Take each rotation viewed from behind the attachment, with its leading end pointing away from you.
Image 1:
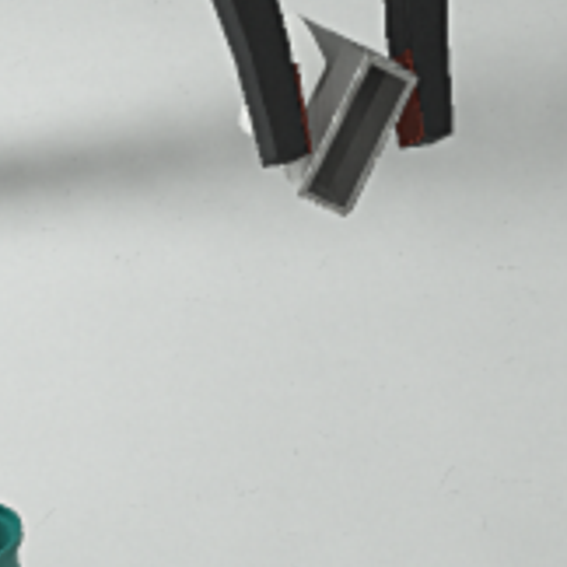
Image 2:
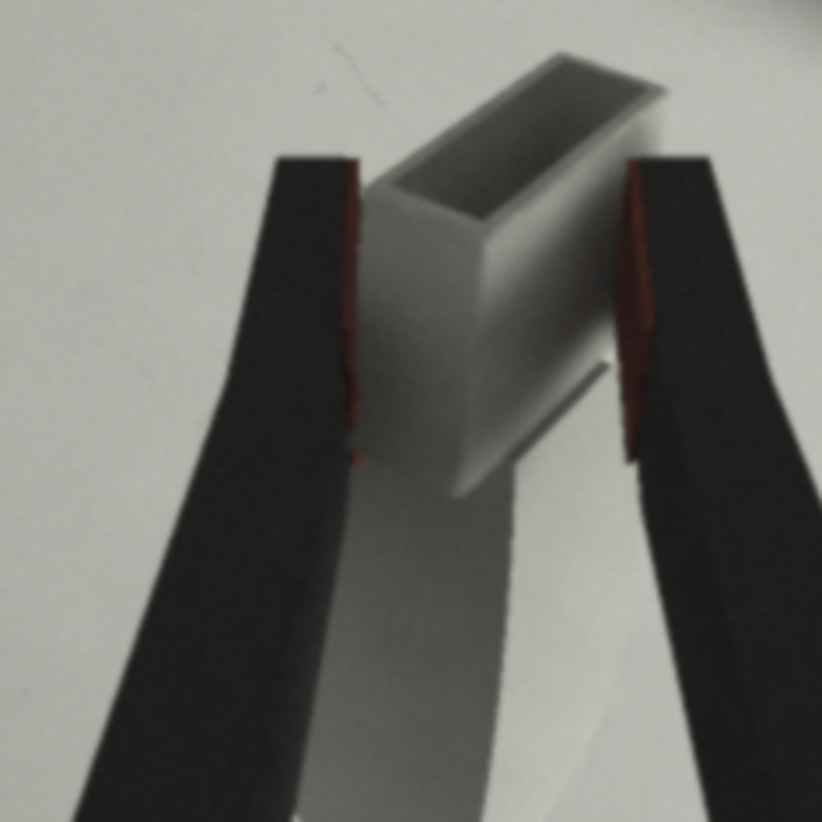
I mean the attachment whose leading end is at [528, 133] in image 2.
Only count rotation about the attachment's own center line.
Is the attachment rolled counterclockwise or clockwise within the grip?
counterclockwise

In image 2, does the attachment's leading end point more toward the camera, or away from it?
toward
